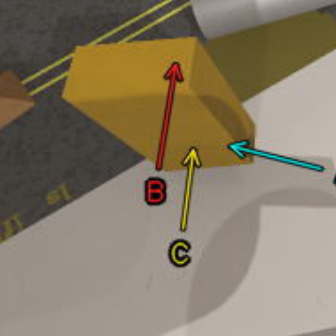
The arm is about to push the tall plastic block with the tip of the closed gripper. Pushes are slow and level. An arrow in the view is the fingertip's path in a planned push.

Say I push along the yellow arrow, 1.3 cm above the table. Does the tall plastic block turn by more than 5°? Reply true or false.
true
